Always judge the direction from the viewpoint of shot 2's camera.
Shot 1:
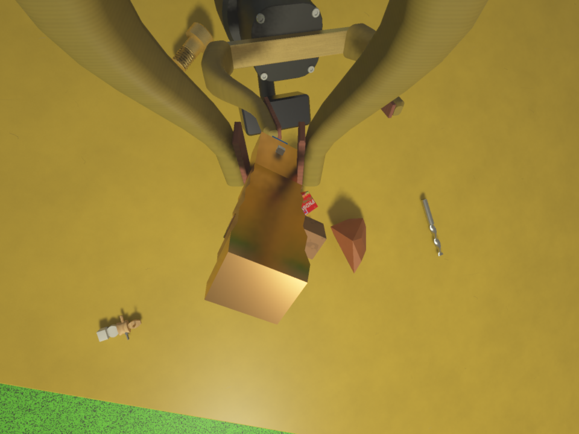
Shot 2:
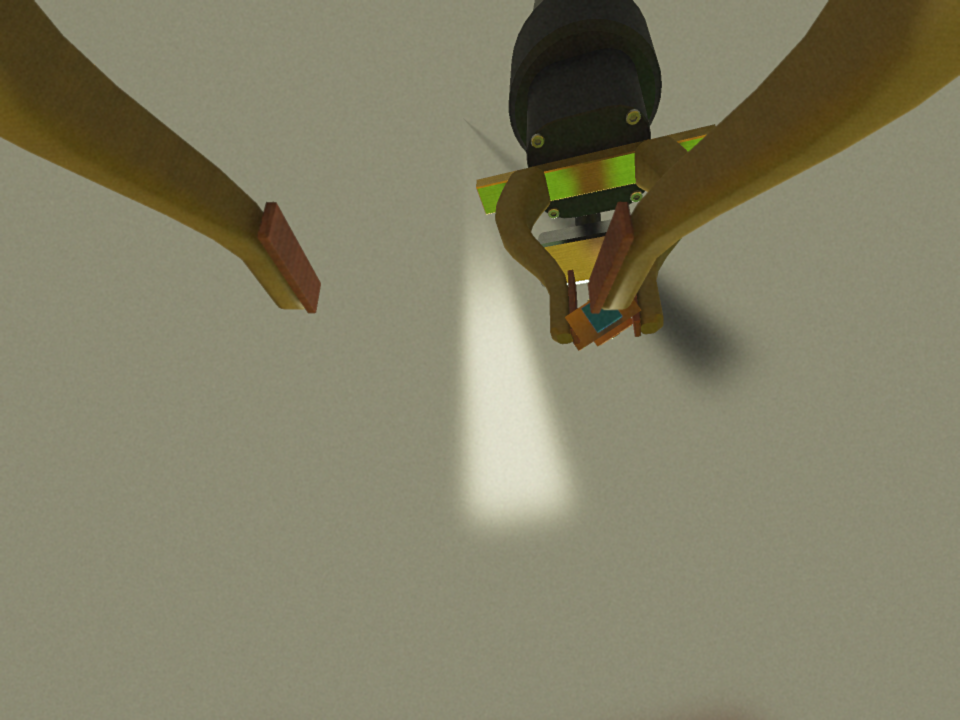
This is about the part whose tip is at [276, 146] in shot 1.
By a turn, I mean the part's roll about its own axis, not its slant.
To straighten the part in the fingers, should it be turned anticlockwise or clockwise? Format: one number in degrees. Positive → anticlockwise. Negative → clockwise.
-27
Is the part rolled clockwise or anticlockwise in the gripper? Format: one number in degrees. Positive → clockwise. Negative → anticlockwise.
-27
